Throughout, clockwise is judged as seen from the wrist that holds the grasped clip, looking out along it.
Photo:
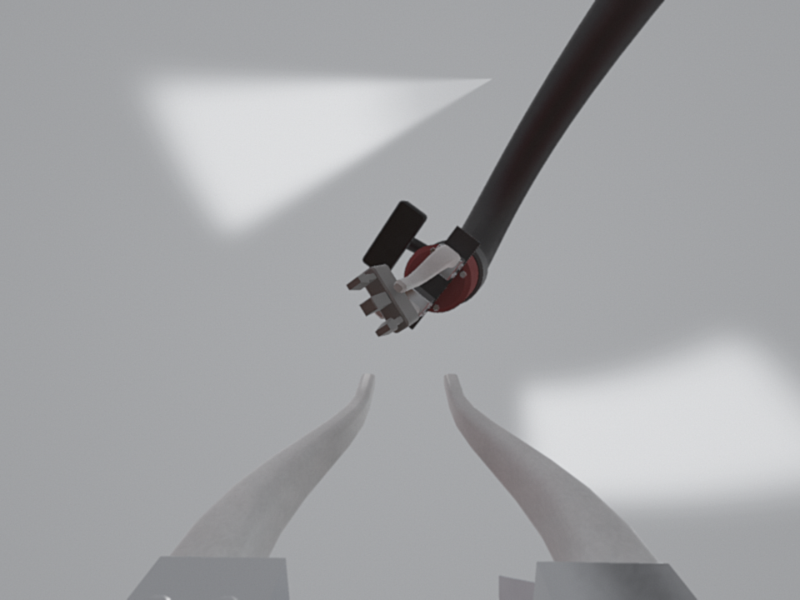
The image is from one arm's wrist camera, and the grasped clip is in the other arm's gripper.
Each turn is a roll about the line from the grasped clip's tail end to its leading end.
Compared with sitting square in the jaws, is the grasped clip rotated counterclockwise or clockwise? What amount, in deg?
Counterclockwise, 19.0°
